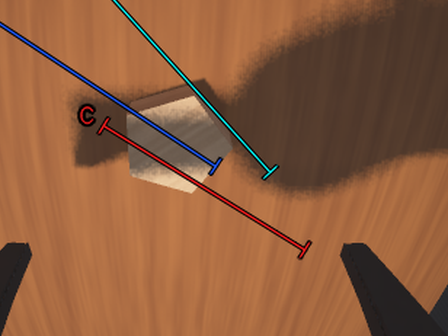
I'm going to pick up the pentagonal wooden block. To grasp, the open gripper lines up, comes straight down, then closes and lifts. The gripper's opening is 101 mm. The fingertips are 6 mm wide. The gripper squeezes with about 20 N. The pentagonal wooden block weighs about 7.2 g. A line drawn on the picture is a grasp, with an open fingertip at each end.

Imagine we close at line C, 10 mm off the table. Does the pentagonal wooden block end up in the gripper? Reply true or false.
false
